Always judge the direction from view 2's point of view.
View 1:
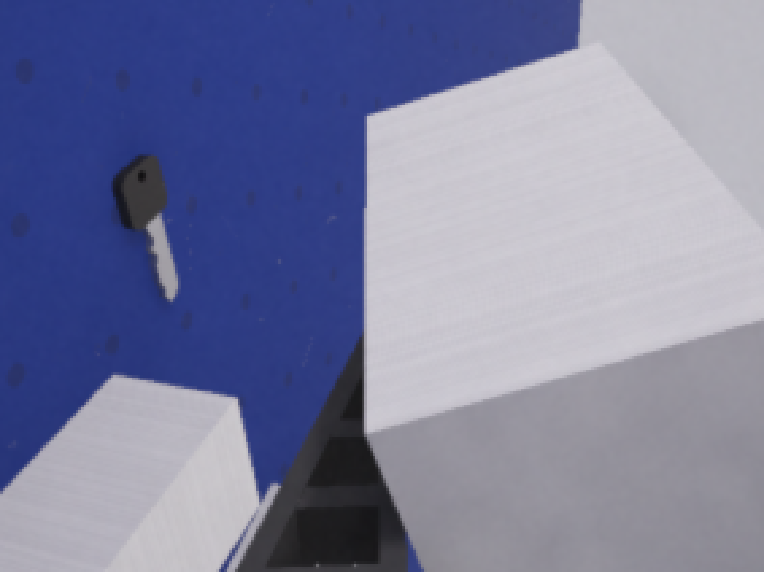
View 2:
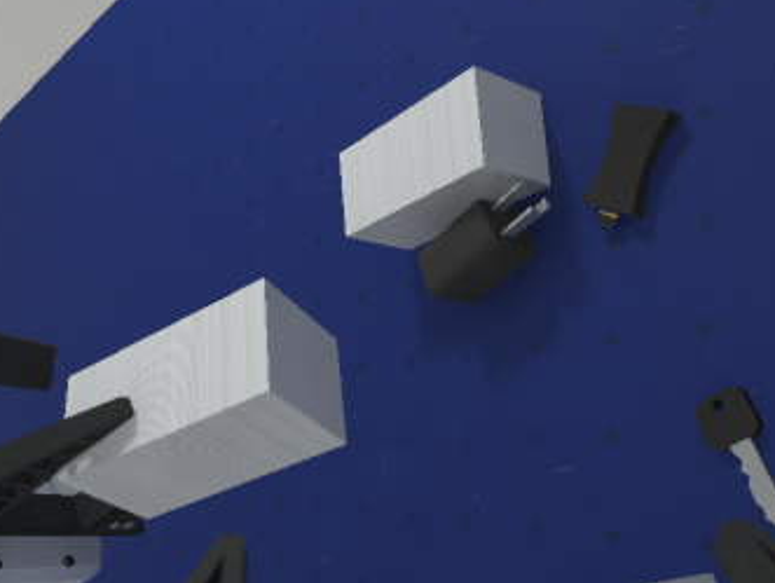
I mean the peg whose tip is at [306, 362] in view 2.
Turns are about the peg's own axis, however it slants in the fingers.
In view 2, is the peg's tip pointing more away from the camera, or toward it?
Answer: toward

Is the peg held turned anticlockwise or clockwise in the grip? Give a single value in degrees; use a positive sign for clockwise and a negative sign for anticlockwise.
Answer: +17.1

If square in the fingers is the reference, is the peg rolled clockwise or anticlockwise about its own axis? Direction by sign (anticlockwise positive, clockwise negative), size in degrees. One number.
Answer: -17.1
